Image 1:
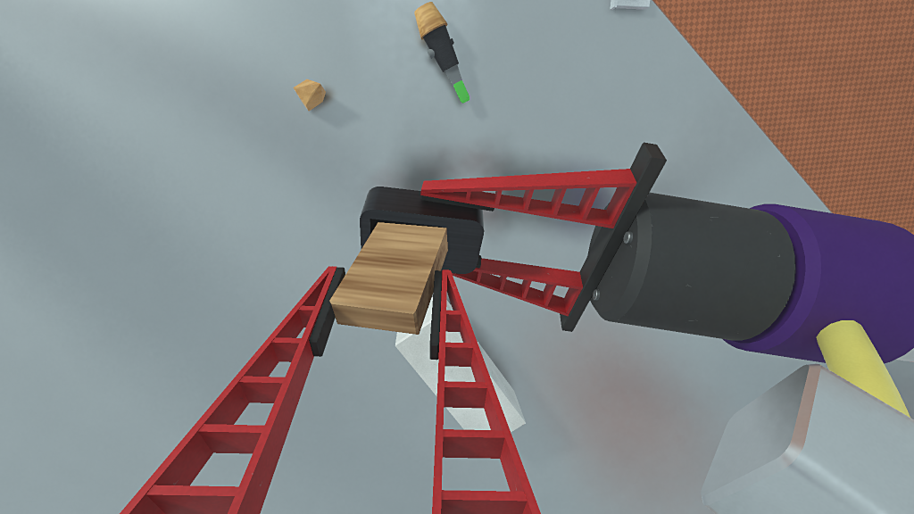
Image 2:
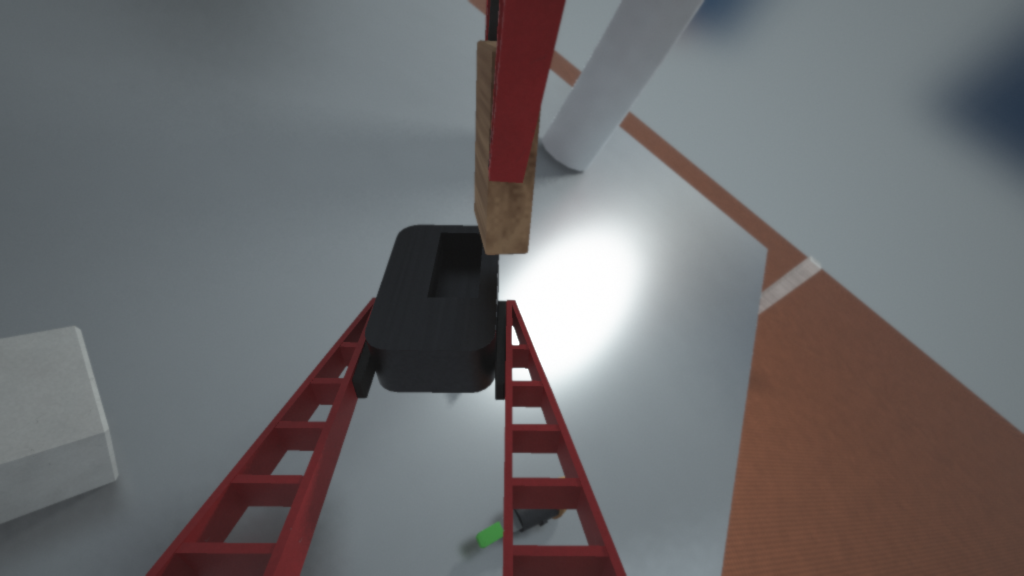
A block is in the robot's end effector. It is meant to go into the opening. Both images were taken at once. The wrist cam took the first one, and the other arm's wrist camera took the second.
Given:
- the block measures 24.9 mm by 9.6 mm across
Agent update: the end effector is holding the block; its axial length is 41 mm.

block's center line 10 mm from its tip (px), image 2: x=500, y=193

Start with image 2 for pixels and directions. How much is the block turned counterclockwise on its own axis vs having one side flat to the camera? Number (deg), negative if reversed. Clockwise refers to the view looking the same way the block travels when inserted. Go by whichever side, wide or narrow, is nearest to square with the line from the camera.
+10

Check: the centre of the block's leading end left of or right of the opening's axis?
right

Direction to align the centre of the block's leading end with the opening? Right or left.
left

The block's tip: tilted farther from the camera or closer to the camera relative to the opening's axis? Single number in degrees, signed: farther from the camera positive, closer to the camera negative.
-10

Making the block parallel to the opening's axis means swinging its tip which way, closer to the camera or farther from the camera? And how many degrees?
10° farther

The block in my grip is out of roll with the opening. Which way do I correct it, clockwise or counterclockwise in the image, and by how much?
Clockwise, by 10°.

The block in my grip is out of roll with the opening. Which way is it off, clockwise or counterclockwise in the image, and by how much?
Counterclockwise, by 10°.
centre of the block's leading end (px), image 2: x=498, y=232
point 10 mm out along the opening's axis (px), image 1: x=402, y=251
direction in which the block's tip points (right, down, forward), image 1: [0.19, -0.62, 0.76]
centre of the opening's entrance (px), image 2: x=457, y=262

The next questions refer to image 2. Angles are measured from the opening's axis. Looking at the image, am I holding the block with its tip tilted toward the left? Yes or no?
Yes

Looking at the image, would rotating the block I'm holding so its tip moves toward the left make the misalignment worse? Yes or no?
Yes
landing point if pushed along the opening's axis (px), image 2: x=498, y=272
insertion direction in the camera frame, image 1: [0.01, -0.68, 0.73]
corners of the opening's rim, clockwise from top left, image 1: x=370, y=218, x=441, y=226, x=438, y=250, x=370, y=243
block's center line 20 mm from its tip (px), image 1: x=396, y=271
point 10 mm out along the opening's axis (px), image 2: x=455, y=232
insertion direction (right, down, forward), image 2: [-0.02, 0.74, 0.67]
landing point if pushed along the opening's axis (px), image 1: x=416, y=213
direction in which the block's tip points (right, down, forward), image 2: [-0.06, 0.85, 0.52]

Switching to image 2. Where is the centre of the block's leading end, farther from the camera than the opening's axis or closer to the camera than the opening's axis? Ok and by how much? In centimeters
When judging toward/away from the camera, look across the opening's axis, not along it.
0.48 cm closer

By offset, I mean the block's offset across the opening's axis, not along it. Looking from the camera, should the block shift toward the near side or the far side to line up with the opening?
Far side
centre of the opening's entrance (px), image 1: x=405, y=235
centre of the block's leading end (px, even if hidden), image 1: x=413, y=235

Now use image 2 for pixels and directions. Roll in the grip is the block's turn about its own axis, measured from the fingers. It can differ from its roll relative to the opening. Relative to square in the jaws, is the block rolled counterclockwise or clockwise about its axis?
counterclockwise

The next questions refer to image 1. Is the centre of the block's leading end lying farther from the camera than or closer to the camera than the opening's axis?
closer

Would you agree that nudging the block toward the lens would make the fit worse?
Yes
